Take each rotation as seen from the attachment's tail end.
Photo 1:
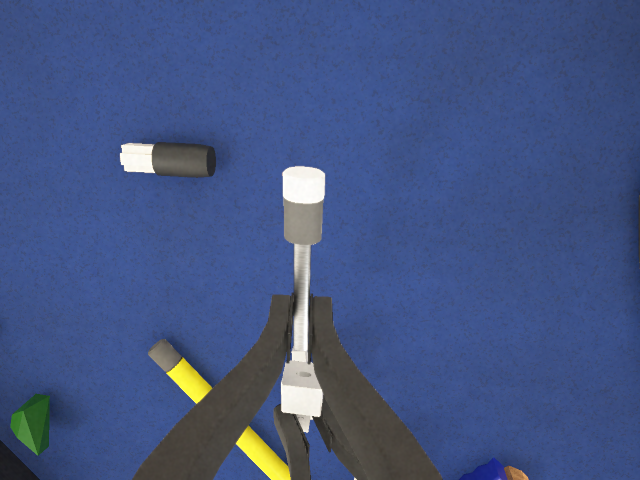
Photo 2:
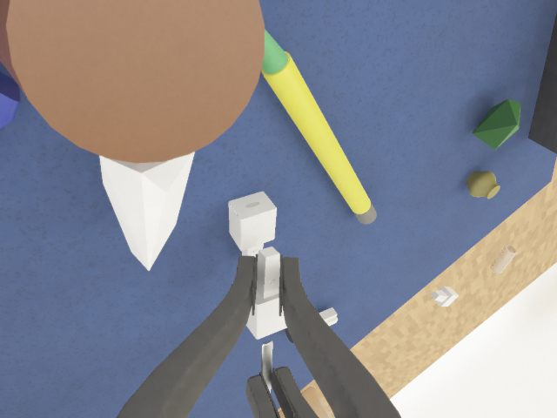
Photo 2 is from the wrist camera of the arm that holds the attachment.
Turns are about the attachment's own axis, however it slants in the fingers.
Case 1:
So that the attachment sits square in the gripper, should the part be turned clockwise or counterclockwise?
Clockwise

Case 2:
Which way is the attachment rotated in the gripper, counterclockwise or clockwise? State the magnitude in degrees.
Counterclockwise, 31 deg

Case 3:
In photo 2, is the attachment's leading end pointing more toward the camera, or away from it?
Away
